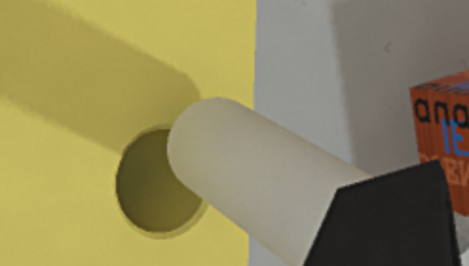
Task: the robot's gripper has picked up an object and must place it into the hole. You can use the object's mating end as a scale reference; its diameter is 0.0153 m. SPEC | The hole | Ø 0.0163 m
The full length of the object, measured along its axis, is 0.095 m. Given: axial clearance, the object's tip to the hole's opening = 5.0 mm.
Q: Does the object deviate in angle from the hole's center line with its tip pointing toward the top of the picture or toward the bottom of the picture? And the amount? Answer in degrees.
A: up, 8°
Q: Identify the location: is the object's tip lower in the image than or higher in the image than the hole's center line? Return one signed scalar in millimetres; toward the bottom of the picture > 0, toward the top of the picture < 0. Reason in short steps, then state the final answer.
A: Tip at (213, 145), hole at (165, 182)
Gap along the axis ≈ 5.0 mm
Pushed straight in, it lands at (196, 141)
Its miss has a component of 46.4 px toward the top of the picture
Scale that way ≈ 6.42 px/mm
Offset = 46.4 / 6.42 = 7.2 mm
Answer: -7.2
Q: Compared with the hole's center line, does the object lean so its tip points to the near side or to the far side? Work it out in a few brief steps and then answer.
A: If it were straight, the object would be seen about 33° from end-on
It's seen about 21° from end-on
Its tail end leans 33 - 21 = 12° to the near side, so its tip points to the far side
Answer: far side
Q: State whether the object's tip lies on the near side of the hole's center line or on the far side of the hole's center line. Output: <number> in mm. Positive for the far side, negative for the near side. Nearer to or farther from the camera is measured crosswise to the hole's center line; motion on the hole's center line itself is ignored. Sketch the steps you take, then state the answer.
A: Tip at (213, 145), hole at (165, 182)
Gap along the axis ≈ 5.0 mm
Pushed straight in, it lands at (196, 141)
Its miss has a component of 21.9 px to the far side
Scale that way ≈ 5.52 px/mm
Offset = 21.9 / 5.52 = 4.0 mm
Answer: 4.0
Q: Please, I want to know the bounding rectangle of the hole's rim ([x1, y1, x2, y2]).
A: [118, 129, 209, 233]
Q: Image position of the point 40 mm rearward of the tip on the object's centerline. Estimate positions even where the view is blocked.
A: (304, 204)
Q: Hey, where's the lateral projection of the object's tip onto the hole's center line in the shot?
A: (181, 186)
